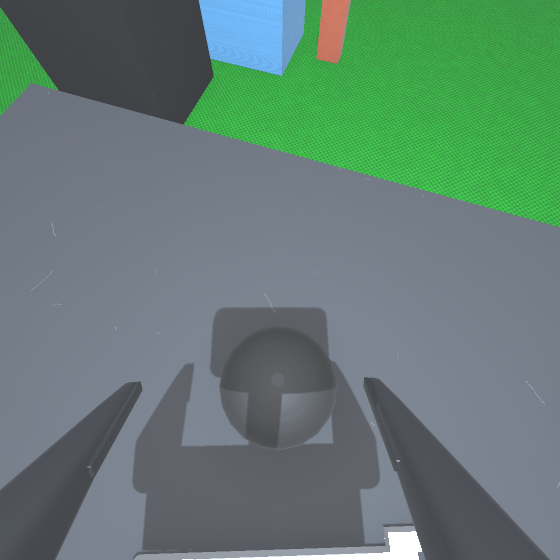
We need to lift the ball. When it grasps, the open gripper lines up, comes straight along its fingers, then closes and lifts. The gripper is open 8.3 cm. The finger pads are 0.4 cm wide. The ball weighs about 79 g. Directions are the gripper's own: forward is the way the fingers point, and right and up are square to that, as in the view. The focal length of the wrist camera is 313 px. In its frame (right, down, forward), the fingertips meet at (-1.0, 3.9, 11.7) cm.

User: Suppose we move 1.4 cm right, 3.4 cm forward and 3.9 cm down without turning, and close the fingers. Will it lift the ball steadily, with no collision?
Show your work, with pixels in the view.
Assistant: Open fingertips: (207, 398) and (366, 395)
Their height above the table: 3.7 cm
Way in: clear.
The fingers overlap it by 2.3 cm from their tips.
Width at the pads: 5.9 cm
Once gripped, the pads press on it about 15° from head-on.
Weight: about 79 g
Center of mass: (278, 383)
The pads can hold that.
Answer: Yes

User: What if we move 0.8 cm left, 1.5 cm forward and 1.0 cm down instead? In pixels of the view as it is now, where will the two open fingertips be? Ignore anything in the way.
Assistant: (141, 381) and (333, 377)

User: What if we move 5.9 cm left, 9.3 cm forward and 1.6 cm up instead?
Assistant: (102, 263) and (234, 261)

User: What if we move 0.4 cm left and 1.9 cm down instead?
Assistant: (139, 422) and (348, 418)

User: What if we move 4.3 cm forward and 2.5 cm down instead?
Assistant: (182, 366) and (338, 364)

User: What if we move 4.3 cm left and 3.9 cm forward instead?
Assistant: (84, 331) and (254, 328)

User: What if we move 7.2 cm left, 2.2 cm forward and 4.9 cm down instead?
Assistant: (32, 435) and (199, 431)

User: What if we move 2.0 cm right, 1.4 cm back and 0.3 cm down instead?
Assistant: (187, 419) and (432, 414)

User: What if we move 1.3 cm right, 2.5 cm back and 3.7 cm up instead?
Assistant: (126, 337) and (450, 332)
